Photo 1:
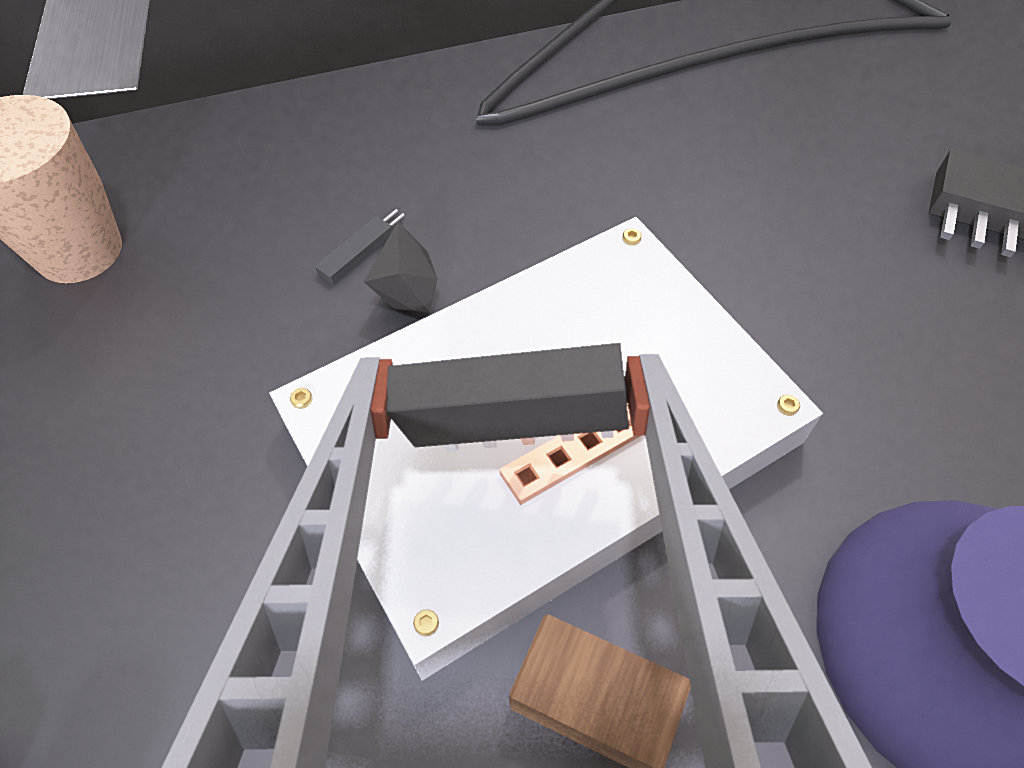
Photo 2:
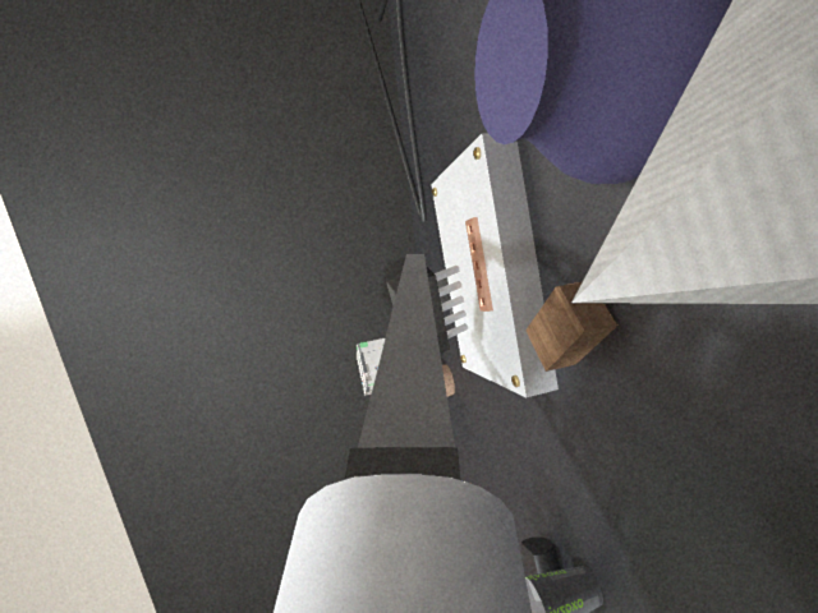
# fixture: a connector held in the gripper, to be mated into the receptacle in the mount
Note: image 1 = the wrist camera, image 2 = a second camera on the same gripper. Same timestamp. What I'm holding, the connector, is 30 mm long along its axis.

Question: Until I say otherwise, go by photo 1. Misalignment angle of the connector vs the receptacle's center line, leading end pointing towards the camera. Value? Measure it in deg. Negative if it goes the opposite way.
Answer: -8

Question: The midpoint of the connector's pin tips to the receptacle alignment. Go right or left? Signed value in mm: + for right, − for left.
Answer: 12.7

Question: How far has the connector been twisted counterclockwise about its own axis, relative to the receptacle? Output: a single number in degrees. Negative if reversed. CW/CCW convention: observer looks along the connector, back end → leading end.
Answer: -31

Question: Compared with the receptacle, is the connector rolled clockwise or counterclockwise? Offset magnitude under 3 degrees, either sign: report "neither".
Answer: clockwise

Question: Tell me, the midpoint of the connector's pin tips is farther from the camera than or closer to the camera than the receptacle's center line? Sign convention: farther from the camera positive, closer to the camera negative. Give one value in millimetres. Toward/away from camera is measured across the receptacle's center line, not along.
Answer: -5.5

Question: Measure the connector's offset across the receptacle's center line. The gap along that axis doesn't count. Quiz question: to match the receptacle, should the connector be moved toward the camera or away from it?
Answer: Away from it

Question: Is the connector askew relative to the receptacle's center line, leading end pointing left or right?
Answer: right
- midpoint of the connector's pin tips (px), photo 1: (529, 439)
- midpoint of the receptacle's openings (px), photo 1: (590, 439)
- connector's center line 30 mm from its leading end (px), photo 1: (502, 377)
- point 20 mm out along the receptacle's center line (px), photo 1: (598, 390)
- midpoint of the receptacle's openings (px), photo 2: (476, 265)
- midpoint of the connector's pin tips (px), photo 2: (462, 298)
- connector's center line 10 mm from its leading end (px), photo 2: (442, 307)
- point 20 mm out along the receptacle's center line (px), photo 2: (432, 273)
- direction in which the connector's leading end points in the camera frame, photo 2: [0.90, -0.38, 0.21]
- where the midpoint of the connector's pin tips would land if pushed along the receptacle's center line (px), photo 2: (478, 295)
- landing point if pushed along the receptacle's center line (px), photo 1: (528, 455)
